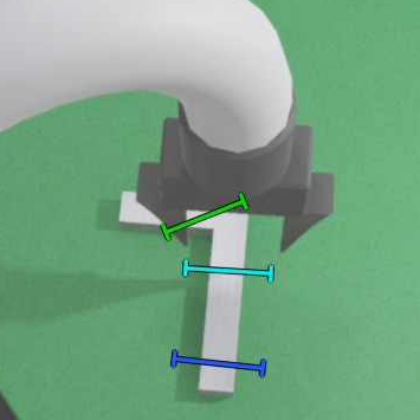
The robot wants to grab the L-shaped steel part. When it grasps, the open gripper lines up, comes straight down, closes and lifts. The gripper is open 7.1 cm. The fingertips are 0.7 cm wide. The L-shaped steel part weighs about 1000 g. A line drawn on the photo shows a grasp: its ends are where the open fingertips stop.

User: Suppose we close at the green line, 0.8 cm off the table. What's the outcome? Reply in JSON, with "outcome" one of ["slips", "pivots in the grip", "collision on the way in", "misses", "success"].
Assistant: {"outcome": "collision on the way in"}
